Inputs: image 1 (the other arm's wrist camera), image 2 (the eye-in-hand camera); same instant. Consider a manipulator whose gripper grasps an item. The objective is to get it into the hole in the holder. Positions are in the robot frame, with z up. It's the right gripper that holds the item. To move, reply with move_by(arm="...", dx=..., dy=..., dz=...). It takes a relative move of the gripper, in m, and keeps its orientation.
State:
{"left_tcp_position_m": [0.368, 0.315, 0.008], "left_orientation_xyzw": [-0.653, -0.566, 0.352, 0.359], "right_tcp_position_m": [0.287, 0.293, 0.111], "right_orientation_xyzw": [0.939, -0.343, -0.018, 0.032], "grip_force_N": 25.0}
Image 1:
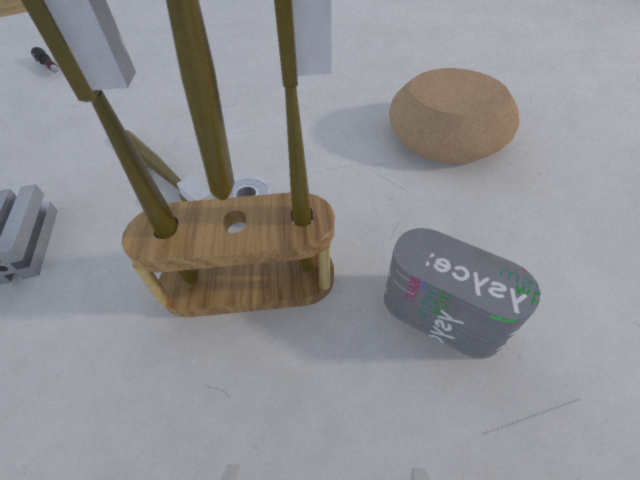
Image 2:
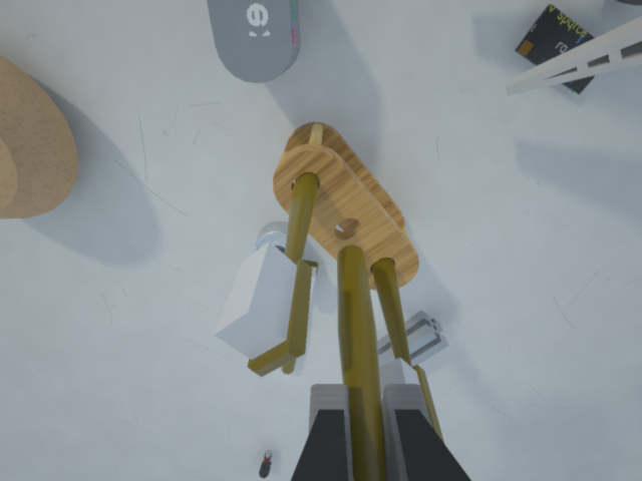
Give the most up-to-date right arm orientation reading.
[0.939, -0.343, -0.018, 0.032]
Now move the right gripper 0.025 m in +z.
move_by(arm="right", dx=0.000, dy=0.000, dz=0.025)
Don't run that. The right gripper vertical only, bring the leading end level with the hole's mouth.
move_by(arm="right", dx=0.000, dy=0.000, dz=-0.014)
